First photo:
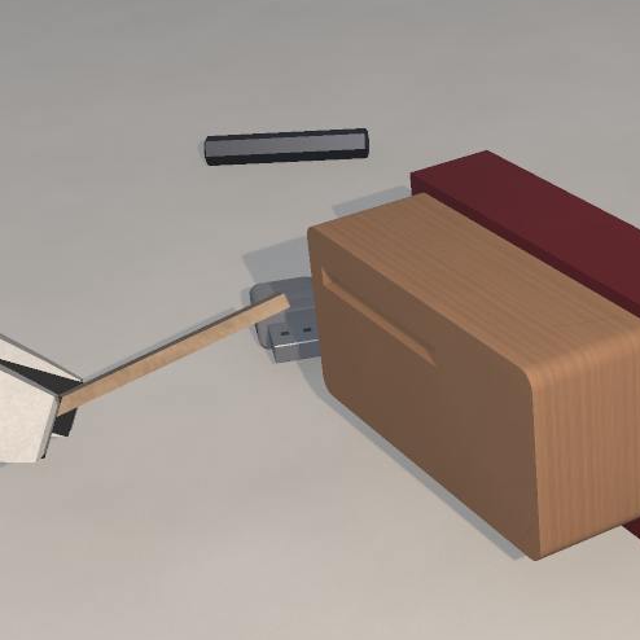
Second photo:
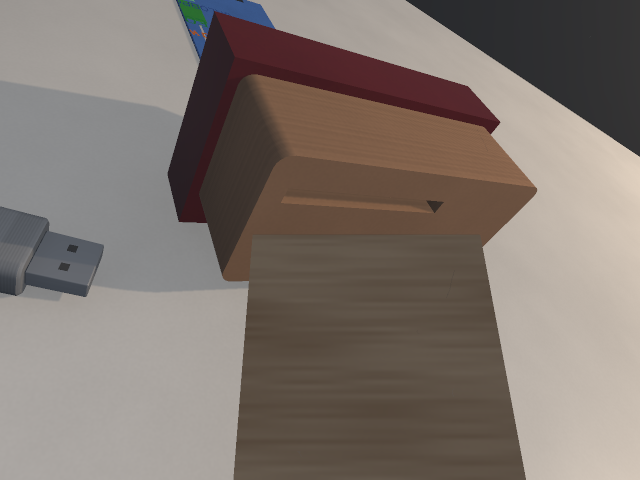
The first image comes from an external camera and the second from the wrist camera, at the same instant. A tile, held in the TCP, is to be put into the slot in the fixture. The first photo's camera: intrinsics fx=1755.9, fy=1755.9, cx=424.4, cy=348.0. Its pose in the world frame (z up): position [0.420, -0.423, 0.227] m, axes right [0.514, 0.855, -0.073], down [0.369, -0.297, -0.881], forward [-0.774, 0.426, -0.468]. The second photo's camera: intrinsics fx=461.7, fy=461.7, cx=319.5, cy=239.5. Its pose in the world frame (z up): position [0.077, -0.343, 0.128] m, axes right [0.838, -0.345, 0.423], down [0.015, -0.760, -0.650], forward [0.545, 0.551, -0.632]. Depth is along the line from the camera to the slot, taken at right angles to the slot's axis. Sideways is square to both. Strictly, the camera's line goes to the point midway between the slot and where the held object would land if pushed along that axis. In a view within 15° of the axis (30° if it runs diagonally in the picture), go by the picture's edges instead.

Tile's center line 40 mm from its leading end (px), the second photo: (377, 465)
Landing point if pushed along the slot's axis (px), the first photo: (347, 278)
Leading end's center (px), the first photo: (284, 298)
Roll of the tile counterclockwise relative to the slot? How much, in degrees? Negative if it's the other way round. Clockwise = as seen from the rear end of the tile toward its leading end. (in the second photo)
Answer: 28.1
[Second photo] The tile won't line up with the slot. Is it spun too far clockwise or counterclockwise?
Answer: It's spun 28.1° too far counterclockwise.
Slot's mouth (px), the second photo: (370, 202)
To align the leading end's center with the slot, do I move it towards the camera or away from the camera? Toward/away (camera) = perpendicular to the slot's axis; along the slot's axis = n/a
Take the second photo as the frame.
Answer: Away
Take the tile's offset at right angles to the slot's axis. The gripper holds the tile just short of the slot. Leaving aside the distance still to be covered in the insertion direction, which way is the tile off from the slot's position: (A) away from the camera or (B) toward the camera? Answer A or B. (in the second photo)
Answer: B
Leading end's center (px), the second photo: (365, 237)
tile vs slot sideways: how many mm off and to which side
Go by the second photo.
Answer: 4.5 mm, left
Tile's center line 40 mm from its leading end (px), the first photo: (99, 385)
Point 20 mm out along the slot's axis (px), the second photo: (410, 271)
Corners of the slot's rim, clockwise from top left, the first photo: (321, 266), (434, 347), (436, 367), (323, 285)
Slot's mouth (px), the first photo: (376, 314)
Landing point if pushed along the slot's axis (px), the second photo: (339, 186)
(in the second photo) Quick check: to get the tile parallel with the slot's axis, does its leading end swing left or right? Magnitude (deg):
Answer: Left, 21.5°
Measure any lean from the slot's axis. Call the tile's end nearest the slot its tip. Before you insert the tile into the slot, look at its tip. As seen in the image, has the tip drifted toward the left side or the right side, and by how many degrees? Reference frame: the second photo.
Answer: The right side, 21.5 degrees
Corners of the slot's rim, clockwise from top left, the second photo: (288, 188), (444, 201), (434, 213), (280, 203)
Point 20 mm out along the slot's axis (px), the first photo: (286, 344)
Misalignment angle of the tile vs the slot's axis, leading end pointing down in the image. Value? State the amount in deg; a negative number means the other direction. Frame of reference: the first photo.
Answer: -7.1
